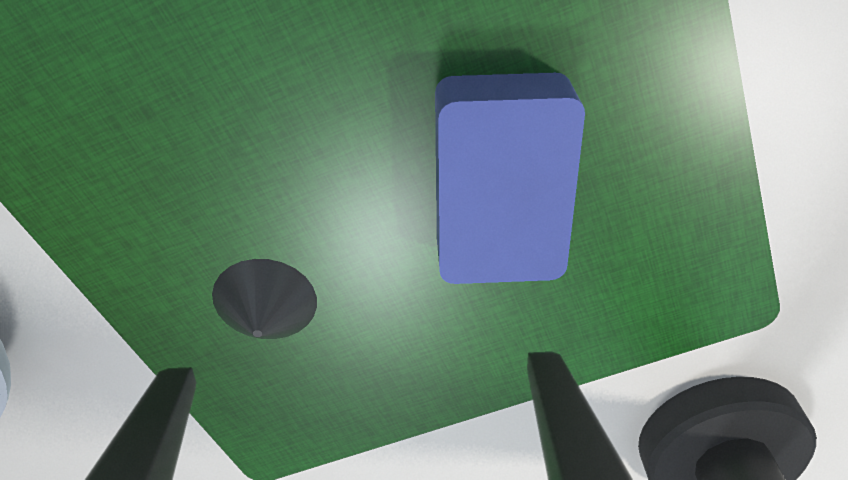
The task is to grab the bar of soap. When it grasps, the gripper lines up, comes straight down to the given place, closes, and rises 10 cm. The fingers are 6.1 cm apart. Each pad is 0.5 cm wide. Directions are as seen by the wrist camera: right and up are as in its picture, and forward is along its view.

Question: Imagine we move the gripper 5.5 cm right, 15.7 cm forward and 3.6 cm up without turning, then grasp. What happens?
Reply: A finger hits the bar of soap on the way in.

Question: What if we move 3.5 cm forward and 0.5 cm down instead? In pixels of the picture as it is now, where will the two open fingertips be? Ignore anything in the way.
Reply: [242, 368] and [505, 356]

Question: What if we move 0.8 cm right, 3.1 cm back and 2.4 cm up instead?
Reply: [180, 243] and [614, 225]
